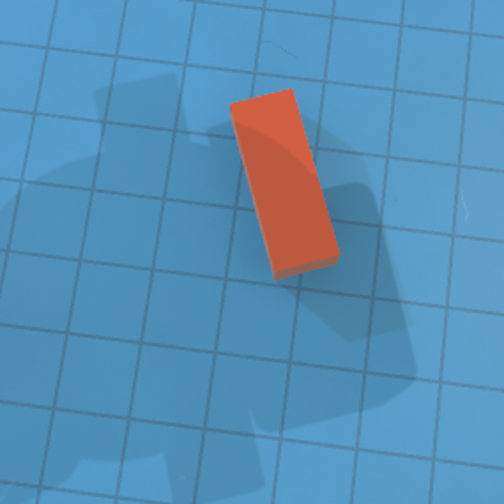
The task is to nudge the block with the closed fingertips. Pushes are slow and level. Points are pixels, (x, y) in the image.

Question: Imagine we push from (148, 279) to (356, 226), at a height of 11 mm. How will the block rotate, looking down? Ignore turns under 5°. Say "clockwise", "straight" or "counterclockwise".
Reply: counterclockwise
